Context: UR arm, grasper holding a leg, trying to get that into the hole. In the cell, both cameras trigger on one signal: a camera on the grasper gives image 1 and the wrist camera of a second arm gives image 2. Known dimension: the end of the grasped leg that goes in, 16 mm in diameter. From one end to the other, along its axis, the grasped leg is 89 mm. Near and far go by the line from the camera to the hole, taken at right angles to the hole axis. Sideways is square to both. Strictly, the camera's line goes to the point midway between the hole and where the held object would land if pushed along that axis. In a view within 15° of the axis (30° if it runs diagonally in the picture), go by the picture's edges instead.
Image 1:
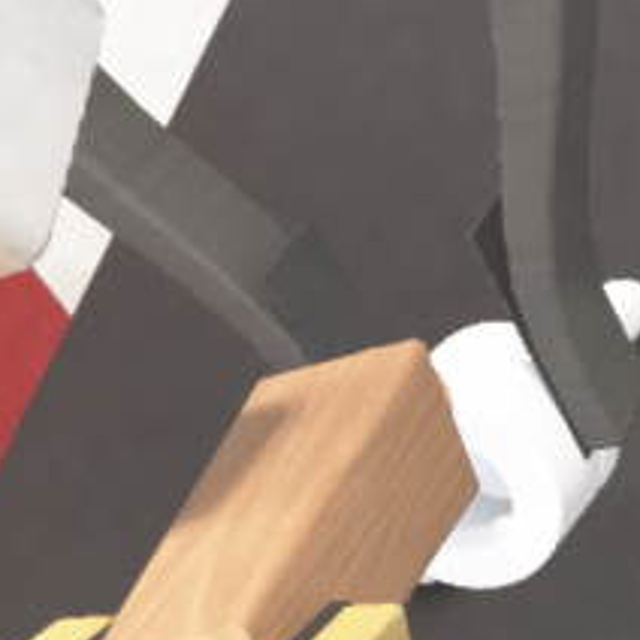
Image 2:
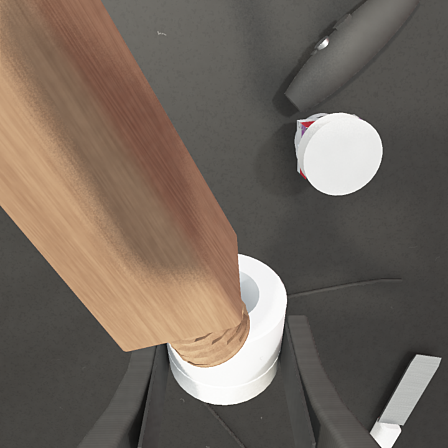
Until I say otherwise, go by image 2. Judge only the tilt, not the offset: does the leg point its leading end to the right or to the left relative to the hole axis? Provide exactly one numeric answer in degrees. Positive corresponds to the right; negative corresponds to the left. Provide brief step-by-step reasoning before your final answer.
Leading end at [213, 331]
50 mm back along its center line: [54, 101]
If it were straight, that would be at [202, 60]
The difference has a component of 146.1 px to the left
At about 8.66 px/mm, that's 146.1 / 8.66 = 16.9 mm
Its rear end leans asin(16.9 / 50) = 20° that way, so its leading end points to the right
Final answer: 20

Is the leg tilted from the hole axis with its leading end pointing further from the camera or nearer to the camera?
Further

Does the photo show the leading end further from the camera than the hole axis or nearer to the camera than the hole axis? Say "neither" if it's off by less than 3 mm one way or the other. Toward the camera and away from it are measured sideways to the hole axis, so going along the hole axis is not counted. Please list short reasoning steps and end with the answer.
Image 2: leading end at [213, 331], hole at [223, 292]
Image 1: leading end at [391, 405], hole at [452, 494]
Let g be the gap along the axis, d the offset away from image 2's camera, and s the offset to the right in image 2
s ≈ -2.4 mm
In image 2 it looks -7.4 mm out along the axis: 0.69 g + 0.72 d + 0.01 s = -7.4
In image 1 it looks -13.0 mm across the axis (right is positive): 0.85 d - 0.53 s = -13.0
Solving: g = 6.8 mm, d = -16.8 mm
Final answer: Nearer
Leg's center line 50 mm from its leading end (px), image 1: [304, 543]
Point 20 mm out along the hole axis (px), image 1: [384, 571]
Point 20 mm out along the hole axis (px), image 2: [222, 226]
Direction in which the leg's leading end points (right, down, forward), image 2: [0.34, 0.70, 0.63]
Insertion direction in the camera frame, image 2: [0.01, 0.81, 0.59]
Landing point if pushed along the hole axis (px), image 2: [214, 352]
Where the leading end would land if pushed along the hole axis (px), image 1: [416, 381]

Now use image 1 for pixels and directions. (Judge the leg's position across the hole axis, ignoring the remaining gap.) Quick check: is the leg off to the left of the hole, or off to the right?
It's off to the left.

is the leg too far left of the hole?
yes

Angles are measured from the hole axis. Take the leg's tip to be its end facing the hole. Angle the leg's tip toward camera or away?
toward

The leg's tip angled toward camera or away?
away
